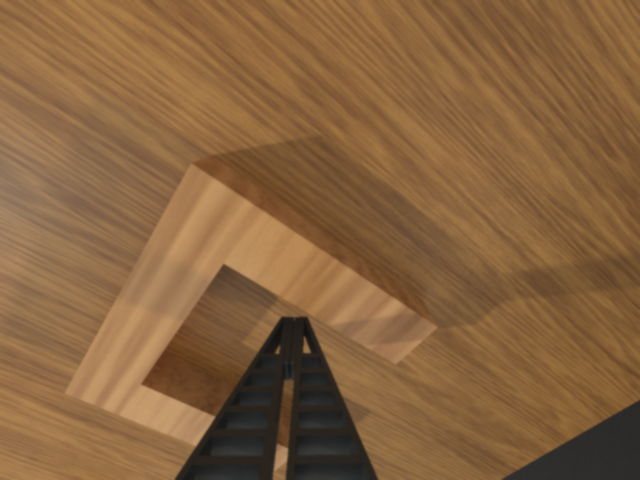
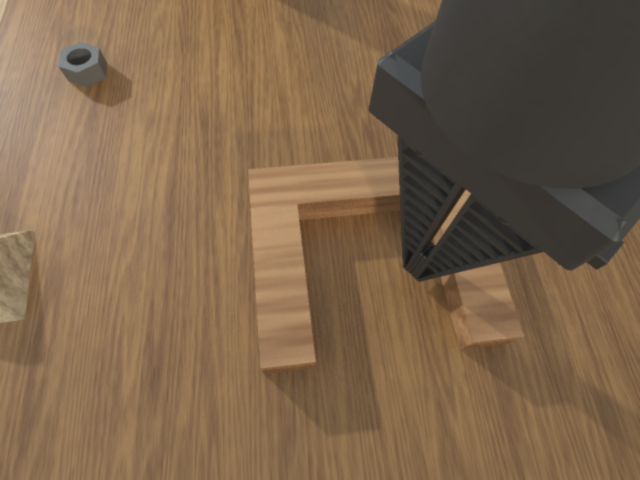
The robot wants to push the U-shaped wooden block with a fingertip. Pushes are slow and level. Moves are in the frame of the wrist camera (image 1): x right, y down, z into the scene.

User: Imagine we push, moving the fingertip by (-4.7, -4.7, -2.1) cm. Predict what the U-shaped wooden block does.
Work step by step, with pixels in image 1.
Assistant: The push goes from (294, 324) to (167, 219).
In image 1, it goes mostly left.
The center of mass is at (225, 334).
The push's line passes above the center of mass.
Pushing left, above the center of mass, turns it counterclockwise.
Answer: It slides, and turns counterclockwise by about 15° (seen from above).

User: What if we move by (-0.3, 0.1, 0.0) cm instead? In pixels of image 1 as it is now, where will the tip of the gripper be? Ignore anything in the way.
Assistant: (289, 326)
